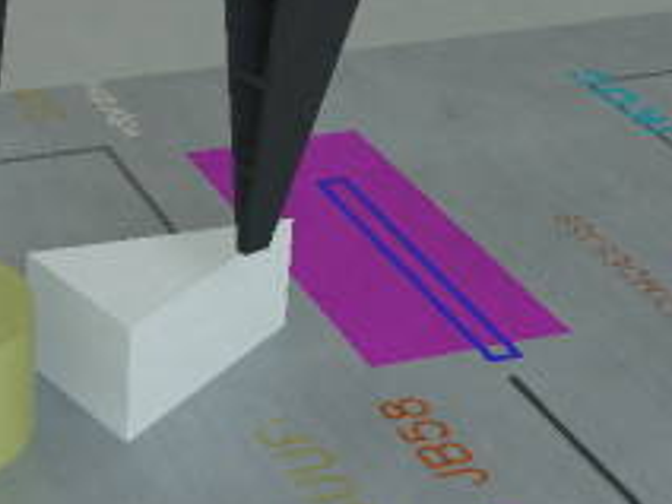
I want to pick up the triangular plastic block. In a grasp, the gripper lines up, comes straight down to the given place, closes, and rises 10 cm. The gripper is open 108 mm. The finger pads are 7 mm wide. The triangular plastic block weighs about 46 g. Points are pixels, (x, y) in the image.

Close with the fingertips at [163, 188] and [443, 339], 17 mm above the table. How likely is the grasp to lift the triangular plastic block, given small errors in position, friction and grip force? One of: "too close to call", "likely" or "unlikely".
too close to call
